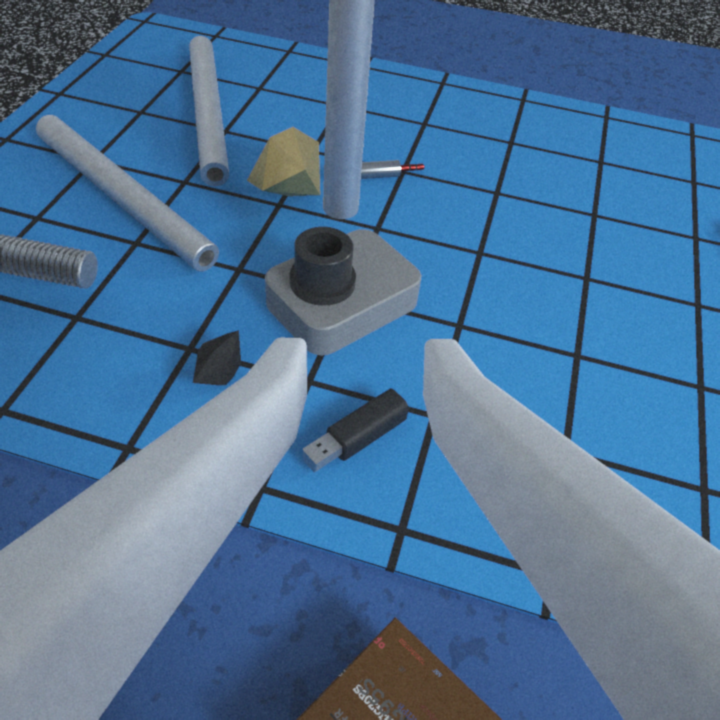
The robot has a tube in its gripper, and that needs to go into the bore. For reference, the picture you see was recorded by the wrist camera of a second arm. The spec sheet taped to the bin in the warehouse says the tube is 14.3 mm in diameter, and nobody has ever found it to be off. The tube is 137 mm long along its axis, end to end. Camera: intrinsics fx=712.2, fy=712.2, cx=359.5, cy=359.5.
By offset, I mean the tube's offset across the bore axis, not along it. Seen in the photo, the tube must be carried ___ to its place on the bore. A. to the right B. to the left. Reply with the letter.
B
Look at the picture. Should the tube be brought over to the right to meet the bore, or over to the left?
left
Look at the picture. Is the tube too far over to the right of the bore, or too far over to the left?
right
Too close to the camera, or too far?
Too far.
